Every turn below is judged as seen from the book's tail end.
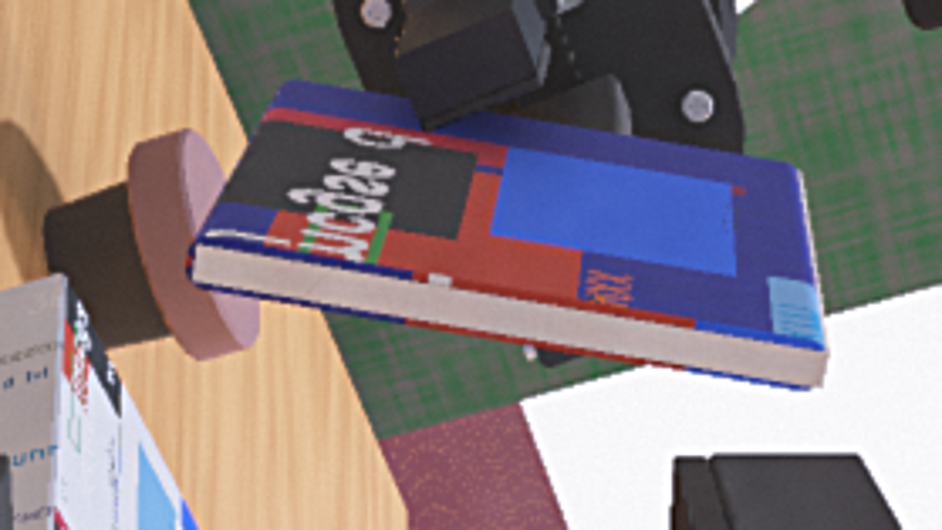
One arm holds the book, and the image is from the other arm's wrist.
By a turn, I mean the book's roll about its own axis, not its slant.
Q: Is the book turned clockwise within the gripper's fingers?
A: no
